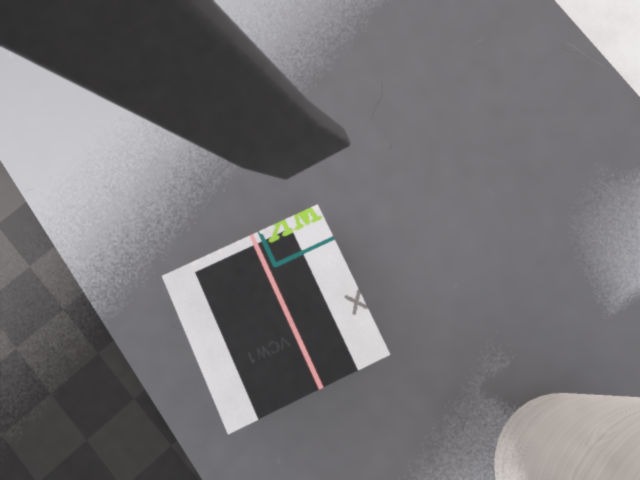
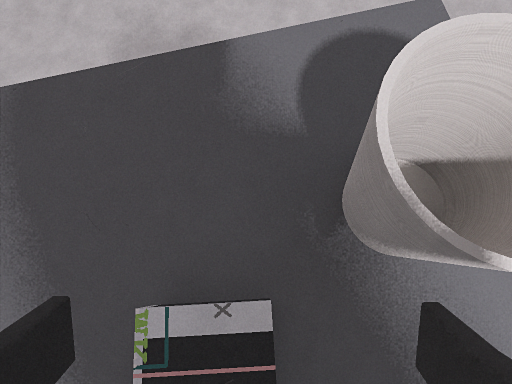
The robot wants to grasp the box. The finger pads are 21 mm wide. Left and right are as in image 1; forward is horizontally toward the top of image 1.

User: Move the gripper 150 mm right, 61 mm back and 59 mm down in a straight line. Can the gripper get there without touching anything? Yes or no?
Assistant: No
